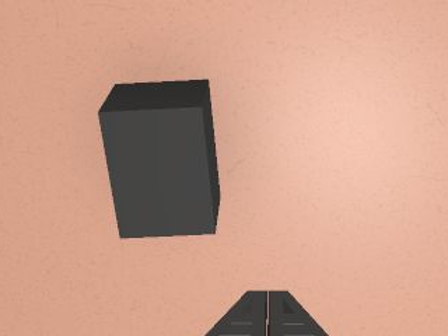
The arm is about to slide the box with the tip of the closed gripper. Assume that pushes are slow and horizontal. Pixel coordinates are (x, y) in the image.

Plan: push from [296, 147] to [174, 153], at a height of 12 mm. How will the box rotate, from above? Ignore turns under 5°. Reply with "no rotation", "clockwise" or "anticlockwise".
no rotation
